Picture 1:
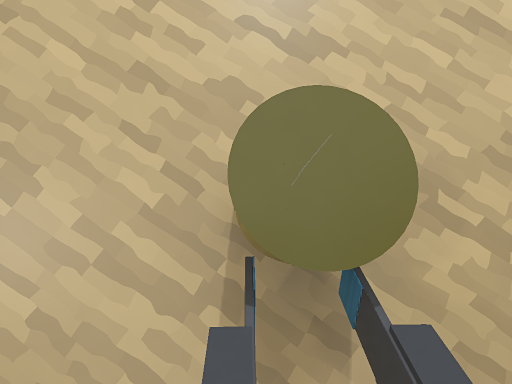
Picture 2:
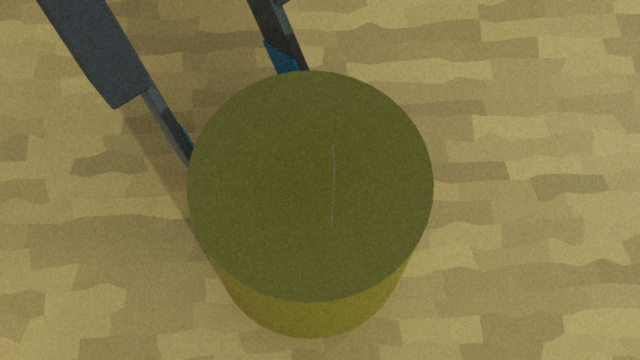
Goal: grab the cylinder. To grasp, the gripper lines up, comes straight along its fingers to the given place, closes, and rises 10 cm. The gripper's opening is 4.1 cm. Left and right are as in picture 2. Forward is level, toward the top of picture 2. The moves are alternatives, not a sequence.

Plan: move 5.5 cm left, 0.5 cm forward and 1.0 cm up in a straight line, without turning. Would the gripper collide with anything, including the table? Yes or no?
No

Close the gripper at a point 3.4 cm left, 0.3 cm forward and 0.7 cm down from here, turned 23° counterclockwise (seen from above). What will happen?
The fingers miss it, and close on air.

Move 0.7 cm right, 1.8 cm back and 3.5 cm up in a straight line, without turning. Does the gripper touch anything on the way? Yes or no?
Yes

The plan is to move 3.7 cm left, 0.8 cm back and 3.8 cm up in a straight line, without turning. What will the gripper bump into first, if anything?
Nothing
